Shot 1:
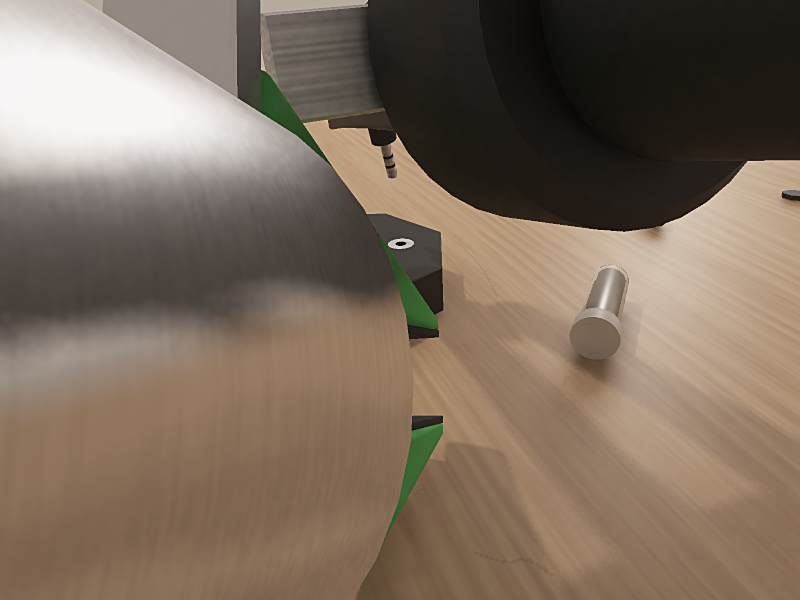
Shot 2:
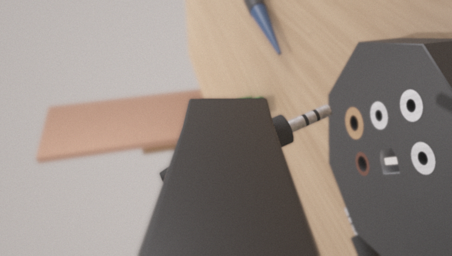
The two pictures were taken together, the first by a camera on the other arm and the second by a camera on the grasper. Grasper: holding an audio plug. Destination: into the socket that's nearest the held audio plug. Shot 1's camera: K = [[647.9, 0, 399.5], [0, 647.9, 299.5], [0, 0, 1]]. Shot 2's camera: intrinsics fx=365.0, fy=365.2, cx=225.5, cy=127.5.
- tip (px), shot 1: (393, 176)
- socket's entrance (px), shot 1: (400, 243)
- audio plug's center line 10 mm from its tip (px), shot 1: (386, 150)
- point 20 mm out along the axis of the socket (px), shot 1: (397, 189)
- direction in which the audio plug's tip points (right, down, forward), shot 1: [0.20, 0.75, 0.63]
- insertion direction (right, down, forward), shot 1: [0.05, 0.88, 0.47]
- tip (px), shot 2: (329, 109)
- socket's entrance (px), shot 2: (411, 105)
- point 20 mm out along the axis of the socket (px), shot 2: (347, 114)
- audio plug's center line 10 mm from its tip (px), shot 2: (298, 123)
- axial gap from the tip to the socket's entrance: 23.4 mm
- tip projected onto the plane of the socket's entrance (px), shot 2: (403, 99)
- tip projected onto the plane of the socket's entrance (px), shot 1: (396, 240)
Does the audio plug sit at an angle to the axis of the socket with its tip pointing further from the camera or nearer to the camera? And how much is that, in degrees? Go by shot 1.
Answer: further, 12.1°
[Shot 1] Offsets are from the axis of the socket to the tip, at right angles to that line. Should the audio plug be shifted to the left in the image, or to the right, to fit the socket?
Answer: It should be shifted to the right.
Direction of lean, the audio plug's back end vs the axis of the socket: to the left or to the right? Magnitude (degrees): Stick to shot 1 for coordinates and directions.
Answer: left, 9.0°
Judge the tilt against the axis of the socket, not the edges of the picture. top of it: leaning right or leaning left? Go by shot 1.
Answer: left
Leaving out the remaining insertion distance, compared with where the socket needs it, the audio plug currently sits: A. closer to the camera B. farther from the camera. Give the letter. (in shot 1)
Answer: B
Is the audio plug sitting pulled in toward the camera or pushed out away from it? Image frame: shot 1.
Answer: Pushed out away from the camera, 3.4 mm.
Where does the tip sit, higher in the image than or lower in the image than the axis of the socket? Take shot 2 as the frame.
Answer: higher
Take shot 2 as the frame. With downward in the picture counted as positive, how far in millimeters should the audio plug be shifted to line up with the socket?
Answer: +2.1 mm
